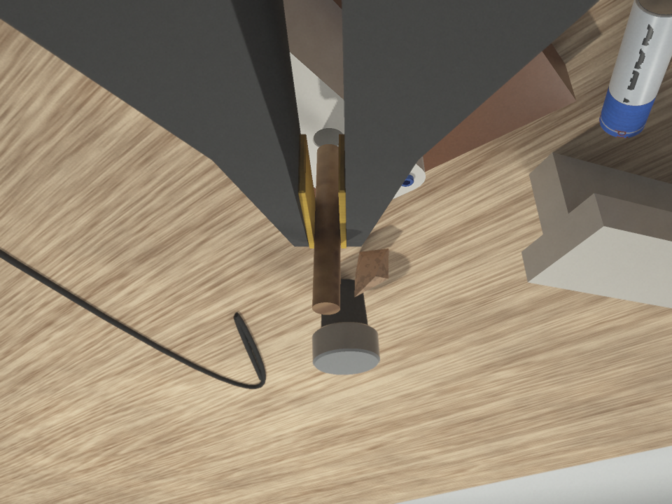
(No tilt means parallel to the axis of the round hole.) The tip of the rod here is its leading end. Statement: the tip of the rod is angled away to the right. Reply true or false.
true
